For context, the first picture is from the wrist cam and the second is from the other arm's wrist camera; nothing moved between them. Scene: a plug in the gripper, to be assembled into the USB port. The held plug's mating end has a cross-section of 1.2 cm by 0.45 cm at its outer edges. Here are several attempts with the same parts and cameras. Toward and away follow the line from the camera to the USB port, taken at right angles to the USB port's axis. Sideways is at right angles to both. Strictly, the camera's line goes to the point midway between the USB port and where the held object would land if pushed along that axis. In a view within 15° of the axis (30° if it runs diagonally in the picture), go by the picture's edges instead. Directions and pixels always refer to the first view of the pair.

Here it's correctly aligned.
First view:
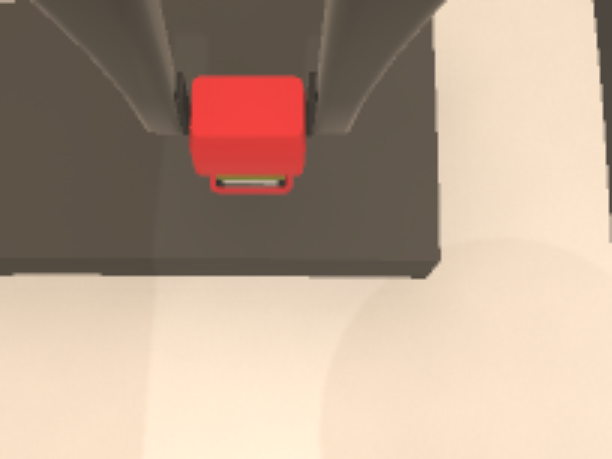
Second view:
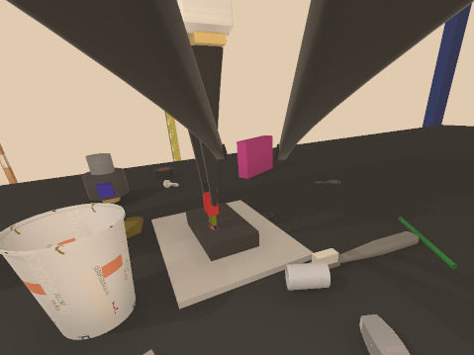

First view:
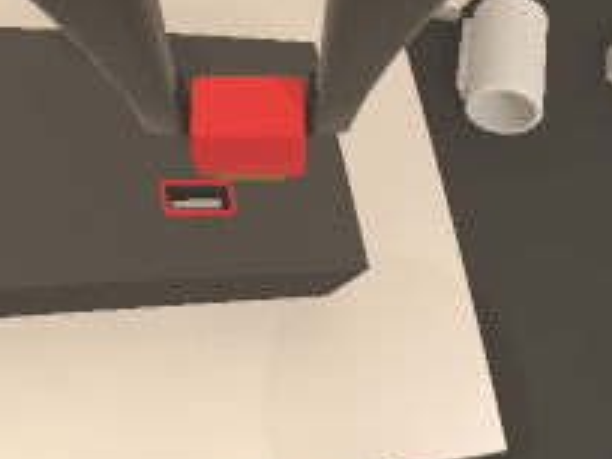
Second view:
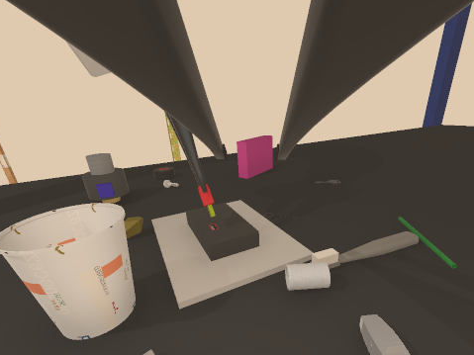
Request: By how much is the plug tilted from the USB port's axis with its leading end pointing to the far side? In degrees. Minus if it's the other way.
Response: +25

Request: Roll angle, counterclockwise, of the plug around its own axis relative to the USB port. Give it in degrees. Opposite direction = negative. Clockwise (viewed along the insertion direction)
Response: -11

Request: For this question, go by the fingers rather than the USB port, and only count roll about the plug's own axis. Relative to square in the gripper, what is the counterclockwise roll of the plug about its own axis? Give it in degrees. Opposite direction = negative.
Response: 0

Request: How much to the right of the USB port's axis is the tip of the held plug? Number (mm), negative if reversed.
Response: +2.9

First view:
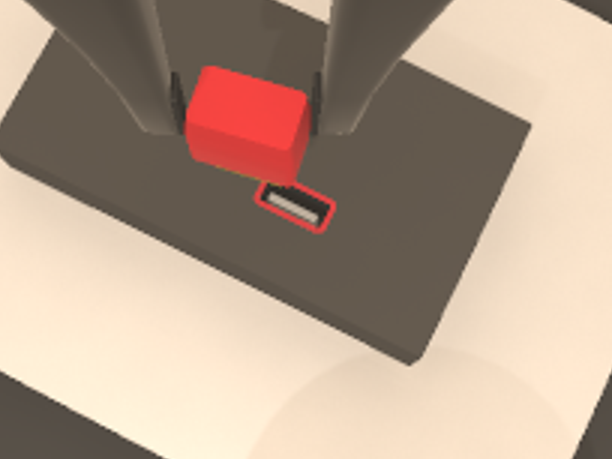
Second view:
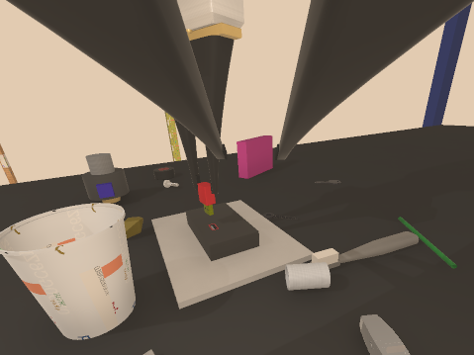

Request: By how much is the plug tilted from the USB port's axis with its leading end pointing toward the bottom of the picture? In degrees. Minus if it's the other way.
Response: -1

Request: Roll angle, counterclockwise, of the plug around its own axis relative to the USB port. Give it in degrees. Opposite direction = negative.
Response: +9

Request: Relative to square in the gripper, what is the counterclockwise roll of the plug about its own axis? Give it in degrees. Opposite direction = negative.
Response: -17

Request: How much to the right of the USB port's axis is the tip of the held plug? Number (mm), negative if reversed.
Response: -7.6

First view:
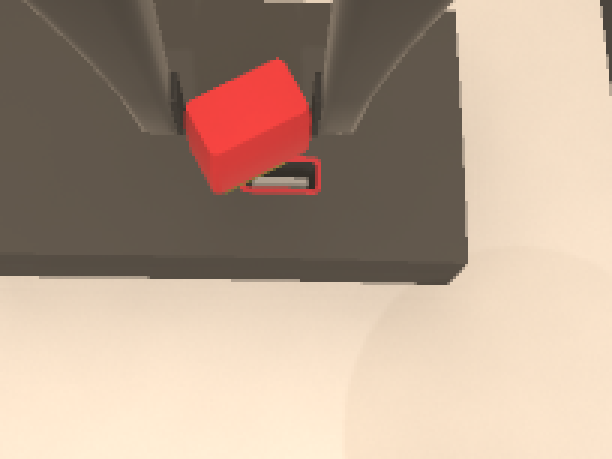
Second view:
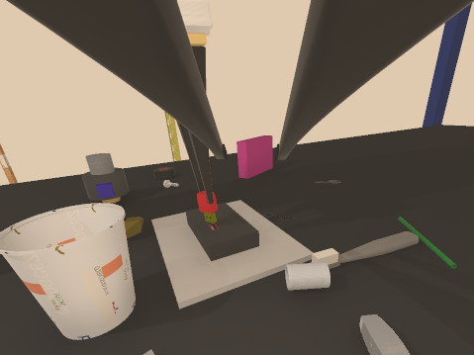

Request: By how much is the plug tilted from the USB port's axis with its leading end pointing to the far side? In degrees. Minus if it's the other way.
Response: +4

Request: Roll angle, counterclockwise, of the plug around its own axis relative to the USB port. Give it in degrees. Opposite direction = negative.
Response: +28

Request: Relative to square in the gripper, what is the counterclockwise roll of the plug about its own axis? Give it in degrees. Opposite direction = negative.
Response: +28

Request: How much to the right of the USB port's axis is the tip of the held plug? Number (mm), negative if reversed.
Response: -5.4
